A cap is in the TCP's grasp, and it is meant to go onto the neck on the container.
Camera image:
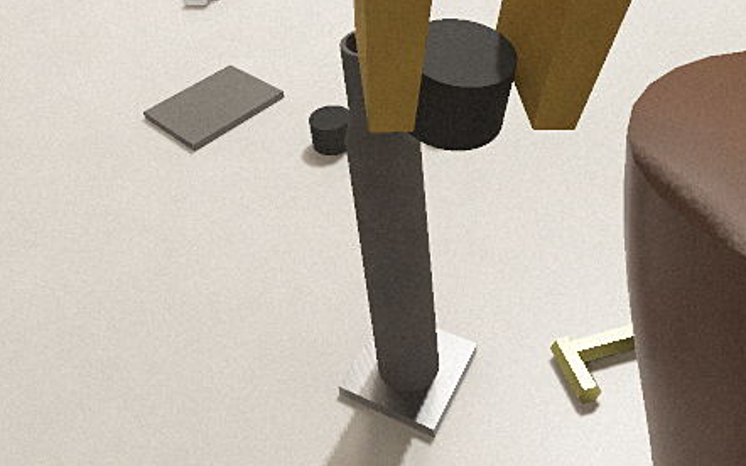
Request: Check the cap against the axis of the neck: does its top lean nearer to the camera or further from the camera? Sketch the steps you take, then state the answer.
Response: Lower end at (449, 114)
10 mm back along its center line: (458, 63)
If it were straight, that would be at (445, 58)
The difference has a component of 4.4 px nearer to the camera
At about 3.61 px/mm, that's 4.4 / 3.61 = 1.2 mm
Its top leans asin(1.2 / 10) = 7° that way, so its lower end points further from the camera
=> Nearer
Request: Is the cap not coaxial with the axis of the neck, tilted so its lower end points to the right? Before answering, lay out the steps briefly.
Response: Lower end at (449, 114)
10 mm back along its center line: (458, 63)
If it were straight, that would be at (445, 58)
The difference has a component of 11.8 px to the right
At about 6.93 px/mm, that's 11.8 / 6.93 = 1.7 mm
Its top leans asin(1.7 / 10) = 10° that way, so its lower end points to the left
=> No
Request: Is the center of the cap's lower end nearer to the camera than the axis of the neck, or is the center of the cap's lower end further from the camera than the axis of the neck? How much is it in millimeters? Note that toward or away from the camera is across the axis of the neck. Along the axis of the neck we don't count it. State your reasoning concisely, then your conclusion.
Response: Lower end at (449, 114), neck at (371, 40)
Gap along the axis ≈ 6.0 mm
Pushed straight on, it lands at (450, 145)
Its miss has a component of 109.9 px nearer to the camera
Scale that way ≈ 3.07 px/mm
Offset = 109.9 / 3.07 = 35.8 mm
=> 35.8 mm nearer
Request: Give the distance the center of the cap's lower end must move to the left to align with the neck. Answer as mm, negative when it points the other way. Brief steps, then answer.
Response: Lower end at (449, 114), neck at (371, 40)
Gap along the axis ≈ 6.0 mm
Pushed straight on, it lands at (450, 145)
Its miss has a component of 68.7 px to the right
Scale that way ≈ 5.64 px/mm
Offset = 68.7 / 5.64 = 12.2 mm
=> 12.2
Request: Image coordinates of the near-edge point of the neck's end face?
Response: (371, 57)
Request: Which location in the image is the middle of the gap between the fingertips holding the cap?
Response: (457, 77)
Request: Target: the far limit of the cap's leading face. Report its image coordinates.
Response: (444, 81)
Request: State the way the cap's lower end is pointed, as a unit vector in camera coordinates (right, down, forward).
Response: [-0.05, 0.80, 0.59]
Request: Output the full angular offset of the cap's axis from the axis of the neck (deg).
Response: 12
